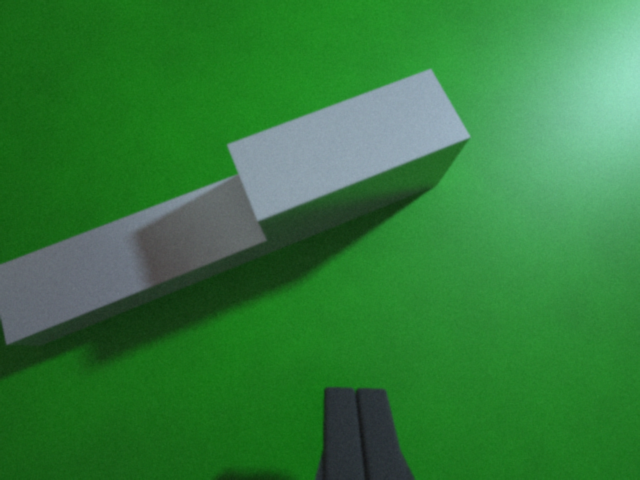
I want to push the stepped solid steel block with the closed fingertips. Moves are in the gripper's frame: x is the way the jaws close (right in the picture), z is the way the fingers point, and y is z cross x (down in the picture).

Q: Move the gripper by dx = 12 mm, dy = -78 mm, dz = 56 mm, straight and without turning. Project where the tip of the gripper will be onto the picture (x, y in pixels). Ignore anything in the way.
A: [386, 126]

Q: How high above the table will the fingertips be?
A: 8 mm

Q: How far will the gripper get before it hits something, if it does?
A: About 58 mm
